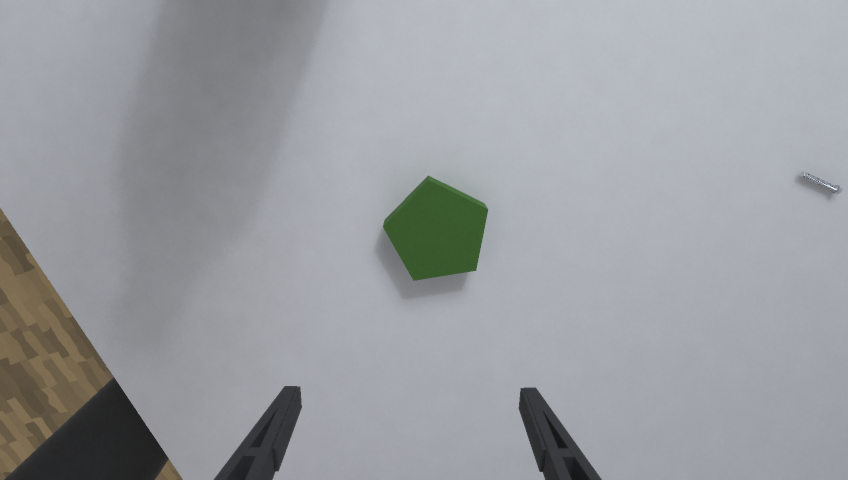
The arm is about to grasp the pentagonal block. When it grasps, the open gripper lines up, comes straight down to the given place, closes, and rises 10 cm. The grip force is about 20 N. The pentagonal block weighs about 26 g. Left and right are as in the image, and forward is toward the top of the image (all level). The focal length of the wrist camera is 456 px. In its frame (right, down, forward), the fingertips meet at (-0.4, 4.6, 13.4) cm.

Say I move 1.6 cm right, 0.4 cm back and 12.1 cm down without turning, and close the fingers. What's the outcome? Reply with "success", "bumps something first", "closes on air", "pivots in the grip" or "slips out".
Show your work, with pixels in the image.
Open fingertips: (384, 263) and (500, 265)
Their height above the table: 0.6 cm
Way in: clear.
The fingers overlap it by 0.8 cm from their tips.
Width at the pads: 3.8 cm
Once gripped, the pads press on it about 20° from head-on.
Weight: about 26 g
Center of mass: (437, 230), 2.0 cm horizontally from the middle of where it's gripped
The pads can hold that.
Answer: success

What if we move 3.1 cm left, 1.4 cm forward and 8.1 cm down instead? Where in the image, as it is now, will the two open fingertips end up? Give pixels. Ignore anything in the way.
(271, 258) and (413, 259)

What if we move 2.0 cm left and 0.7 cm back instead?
(233, 416) and (450, 417)

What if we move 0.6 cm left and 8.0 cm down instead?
(329, 286) and (468, 288)
